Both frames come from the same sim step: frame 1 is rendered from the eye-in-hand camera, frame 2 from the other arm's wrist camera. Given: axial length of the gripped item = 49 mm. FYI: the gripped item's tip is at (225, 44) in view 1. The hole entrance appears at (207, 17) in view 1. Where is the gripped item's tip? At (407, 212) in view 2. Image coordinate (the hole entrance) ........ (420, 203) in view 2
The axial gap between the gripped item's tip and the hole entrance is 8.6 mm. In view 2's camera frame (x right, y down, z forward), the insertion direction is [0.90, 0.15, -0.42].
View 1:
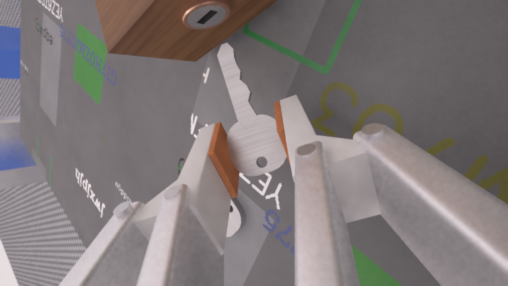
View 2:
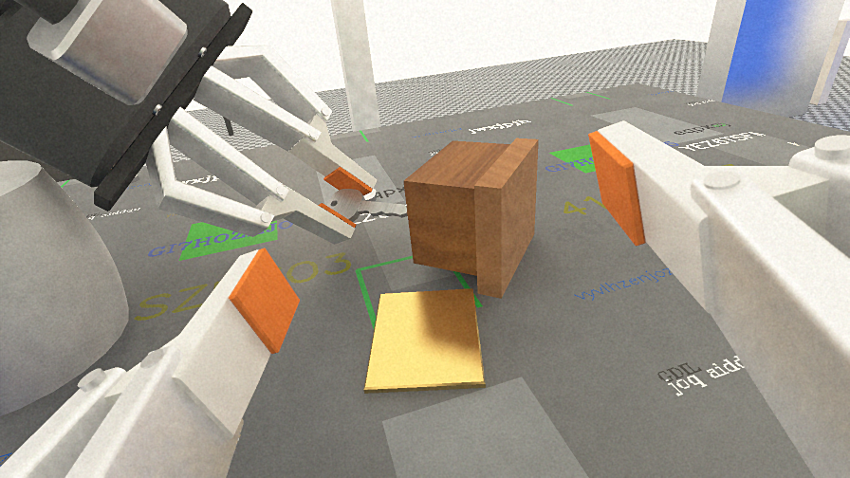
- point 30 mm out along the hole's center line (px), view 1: (230, 98)
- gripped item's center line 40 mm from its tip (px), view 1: (258, 148)
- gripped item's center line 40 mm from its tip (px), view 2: (343, 206)
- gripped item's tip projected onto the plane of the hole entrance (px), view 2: (423, 214)
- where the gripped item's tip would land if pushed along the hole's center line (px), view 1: (219, 23)
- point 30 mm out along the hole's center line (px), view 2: (367, 196)
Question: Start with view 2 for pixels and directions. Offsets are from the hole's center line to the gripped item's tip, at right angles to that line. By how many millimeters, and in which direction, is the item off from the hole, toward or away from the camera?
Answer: 5.0 mm away from the camera
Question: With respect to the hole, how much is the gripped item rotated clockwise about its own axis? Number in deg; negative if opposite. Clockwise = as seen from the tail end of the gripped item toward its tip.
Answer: +30
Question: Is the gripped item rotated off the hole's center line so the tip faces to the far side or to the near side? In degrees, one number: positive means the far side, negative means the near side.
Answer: -1
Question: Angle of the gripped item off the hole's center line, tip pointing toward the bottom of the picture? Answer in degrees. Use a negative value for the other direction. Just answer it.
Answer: -2
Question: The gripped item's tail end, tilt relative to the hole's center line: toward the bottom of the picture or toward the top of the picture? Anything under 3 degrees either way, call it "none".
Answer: none
